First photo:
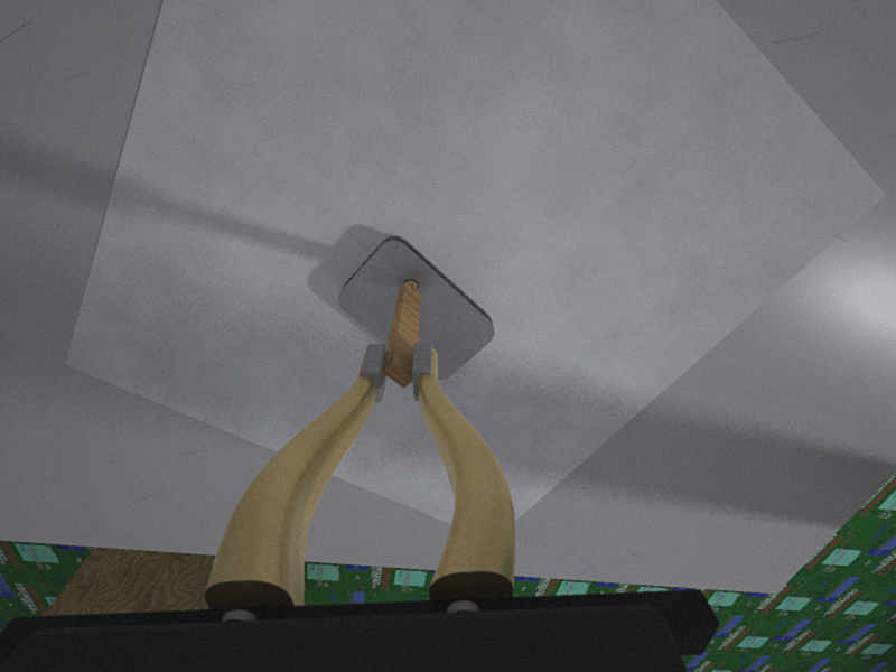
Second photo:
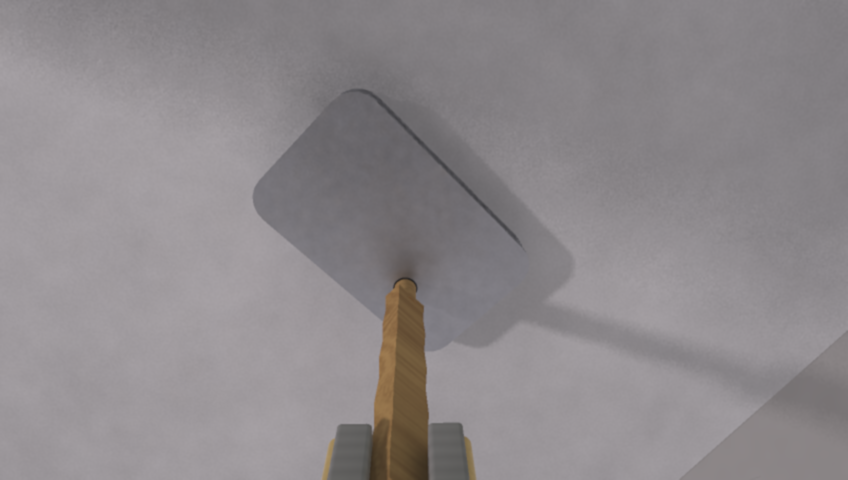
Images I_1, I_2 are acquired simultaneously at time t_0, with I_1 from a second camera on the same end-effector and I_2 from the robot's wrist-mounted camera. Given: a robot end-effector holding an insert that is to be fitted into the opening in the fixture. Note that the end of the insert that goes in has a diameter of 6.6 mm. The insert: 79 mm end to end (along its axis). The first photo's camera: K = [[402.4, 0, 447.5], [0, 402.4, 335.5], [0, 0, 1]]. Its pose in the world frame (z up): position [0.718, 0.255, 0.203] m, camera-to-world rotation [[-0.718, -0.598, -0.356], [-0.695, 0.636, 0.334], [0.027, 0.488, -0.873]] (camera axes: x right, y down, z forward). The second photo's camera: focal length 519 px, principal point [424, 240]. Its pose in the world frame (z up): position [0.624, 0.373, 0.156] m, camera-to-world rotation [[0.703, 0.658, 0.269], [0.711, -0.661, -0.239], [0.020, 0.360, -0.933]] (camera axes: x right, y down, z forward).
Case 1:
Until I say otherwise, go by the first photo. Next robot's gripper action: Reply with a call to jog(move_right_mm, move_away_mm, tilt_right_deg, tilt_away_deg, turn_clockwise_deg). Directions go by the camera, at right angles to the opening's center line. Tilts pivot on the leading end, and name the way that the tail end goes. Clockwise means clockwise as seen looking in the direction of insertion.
jog(0.0, 0.0, 0, 0, 0)
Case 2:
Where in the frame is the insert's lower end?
[410, 286]
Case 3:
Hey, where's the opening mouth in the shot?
[410, 286]
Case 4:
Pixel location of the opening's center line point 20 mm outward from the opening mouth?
[408, 302]
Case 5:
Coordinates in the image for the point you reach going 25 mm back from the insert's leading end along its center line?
[408, 307]
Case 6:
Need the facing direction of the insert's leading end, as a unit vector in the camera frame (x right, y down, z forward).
[-0.03, -0.49, 0.87]
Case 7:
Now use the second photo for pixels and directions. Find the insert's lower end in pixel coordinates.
[405, 288]
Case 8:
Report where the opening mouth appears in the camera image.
[405, 288]
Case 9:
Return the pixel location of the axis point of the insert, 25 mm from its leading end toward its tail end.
[404, 330]
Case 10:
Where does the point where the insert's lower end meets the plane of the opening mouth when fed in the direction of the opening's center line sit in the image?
[405, 288]
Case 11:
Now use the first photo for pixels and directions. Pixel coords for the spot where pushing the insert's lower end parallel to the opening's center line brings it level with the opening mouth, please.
[410, 286]
